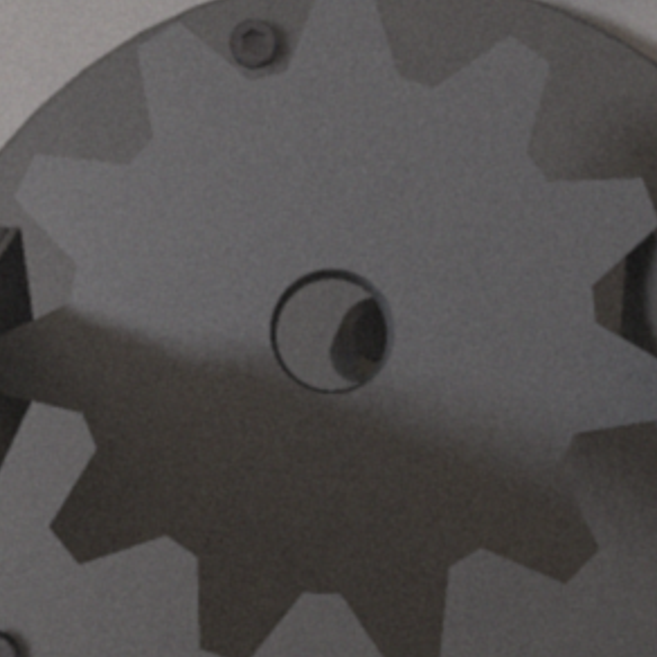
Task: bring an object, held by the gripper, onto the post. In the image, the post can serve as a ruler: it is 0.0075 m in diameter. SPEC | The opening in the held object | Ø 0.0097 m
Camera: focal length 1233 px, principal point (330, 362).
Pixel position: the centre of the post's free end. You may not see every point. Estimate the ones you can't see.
(378, 335)
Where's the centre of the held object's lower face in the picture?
(332, 334)
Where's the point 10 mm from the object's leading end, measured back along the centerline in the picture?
(332, 332)
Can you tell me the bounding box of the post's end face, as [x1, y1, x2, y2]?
[352, 309, 405, 362]
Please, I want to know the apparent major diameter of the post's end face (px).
54
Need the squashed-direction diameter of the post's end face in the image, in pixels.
53
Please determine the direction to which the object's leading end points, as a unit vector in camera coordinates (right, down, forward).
[0.00, 0.00, 1.00]
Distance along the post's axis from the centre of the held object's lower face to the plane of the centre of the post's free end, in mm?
Can't tell exactly when looking along the axis: roughly 3 to 15 mm. A look from the side would settle it.
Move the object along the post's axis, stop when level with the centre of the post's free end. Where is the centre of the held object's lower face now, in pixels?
(331, 337)
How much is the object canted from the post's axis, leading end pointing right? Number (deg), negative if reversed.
1
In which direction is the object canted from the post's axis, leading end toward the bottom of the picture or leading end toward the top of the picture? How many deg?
2 degrees up
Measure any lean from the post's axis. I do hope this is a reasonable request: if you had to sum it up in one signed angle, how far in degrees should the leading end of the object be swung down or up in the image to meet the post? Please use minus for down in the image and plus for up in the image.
-2°
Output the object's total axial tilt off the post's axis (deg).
2
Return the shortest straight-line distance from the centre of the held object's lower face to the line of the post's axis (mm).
4
